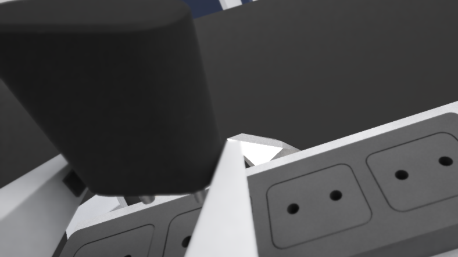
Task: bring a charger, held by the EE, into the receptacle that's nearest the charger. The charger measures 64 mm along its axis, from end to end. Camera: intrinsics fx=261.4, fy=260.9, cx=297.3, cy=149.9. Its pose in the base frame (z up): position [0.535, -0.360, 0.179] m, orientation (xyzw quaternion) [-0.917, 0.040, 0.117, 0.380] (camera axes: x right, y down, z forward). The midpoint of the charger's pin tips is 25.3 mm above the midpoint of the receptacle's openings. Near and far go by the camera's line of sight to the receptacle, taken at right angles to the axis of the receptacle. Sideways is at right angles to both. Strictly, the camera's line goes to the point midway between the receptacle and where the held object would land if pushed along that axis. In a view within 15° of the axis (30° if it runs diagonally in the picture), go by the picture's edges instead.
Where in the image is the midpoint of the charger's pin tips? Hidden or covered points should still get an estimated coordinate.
[175, 199]
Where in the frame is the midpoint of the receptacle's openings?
[208, 235]
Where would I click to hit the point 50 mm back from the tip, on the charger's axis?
[114, 71]
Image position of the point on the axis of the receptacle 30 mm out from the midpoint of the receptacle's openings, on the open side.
[167, 195]
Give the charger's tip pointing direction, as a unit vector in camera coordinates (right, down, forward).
[-0.02, 0.75, 0.67]
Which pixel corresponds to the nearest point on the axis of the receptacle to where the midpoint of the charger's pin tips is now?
[174, 202]
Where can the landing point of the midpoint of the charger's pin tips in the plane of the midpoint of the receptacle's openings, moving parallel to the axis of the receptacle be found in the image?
[208, 232]
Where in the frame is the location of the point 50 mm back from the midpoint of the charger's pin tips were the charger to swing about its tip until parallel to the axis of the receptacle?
[56, 82]
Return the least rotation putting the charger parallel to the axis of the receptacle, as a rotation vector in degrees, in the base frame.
[3, -15, 0]
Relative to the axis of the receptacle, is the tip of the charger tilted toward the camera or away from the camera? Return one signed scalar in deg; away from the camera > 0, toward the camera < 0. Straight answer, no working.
9
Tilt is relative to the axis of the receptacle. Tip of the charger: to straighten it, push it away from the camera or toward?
Toward
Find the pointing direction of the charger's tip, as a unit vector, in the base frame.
[-0.26, -0.06, -0.96]
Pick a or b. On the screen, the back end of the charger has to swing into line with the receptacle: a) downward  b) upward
a
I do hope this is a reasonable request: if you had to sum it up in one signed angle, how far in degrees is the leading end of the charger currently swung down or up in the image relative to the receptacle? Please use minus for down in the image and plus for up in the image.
-12°
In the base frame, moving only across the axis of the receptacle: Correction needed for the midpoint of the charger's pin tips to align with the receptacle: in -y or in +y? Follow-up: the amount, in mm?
-y, 1.3 mm
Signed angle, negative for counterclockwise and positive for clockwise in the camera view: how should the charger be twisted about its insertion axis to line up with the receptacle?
-8°
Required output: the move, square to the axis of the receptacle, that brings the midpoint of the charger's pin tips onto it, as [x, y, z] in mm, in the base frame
[0.2, -1.3, 0.0]
